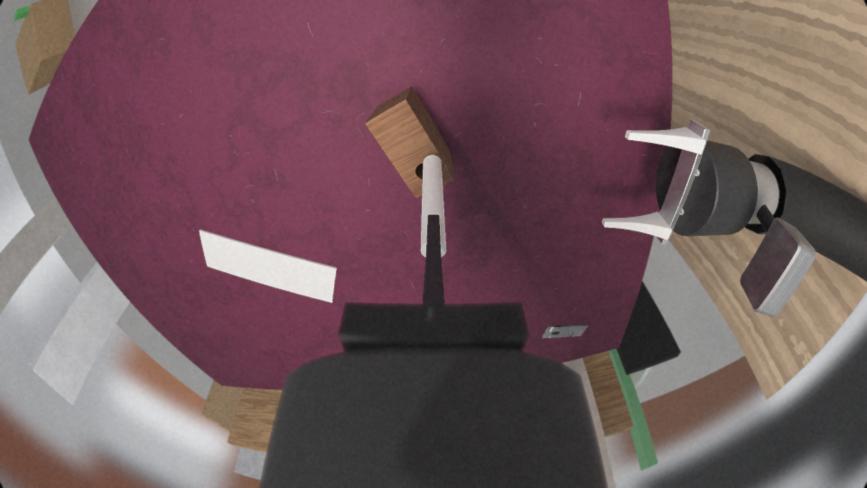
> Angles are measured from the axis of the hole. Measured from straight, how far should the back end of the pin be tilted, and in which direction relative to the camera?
7.4°, toward the camera

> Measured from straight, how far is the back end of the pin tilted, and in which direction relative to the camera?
7.4°, away from the camera

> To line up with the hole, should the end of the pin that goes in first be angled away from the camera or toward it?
away

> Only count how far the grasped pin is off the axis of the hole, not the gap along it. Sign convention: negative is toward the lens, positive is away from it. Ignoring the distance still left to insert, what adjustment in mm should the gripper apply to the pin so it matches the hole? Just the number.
9.6

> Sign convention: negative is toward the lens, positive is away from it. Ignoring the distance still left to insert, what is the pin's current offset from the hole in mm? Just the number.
-9.6

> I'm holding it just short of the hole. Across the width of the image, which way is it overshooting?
To the right.
